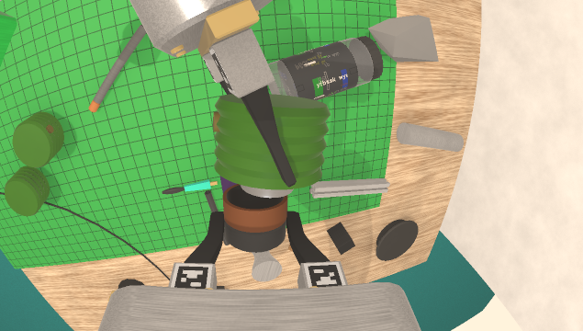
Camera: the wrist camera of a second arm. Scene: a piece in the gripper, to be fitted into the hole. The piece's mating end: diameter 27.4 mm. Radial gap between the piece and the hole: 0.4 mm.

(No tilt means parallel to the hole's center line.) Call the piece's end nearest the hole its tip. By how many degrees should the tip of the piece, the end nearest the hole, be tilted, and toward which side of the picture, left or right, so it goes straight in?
4° to the right
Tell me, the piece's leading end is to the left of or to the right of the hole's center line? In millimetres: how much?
6 mm right
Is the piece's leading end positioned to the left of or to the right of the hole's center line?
Right
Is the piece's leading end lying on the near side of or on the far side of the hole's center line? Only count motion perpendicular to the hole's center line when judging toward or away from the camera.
Far side
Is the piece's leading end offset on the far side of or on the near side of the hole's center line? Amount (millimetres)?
5 mm to the far side
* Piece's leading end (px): (266, 185)
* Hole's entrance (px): (255, 194)
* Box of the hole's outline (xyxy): [226, 182, 284, 209]
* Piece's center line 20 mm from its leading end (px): (270, 147)
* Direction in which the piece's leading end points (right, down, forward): [-0.04, 0.91, 0.42]
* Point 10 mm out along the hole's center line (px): (255, 175)
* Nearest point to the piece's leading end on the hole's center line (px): (255, 190)
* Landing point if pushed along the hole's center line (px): (266, 190)
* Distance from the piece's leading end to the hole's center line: 8 mm
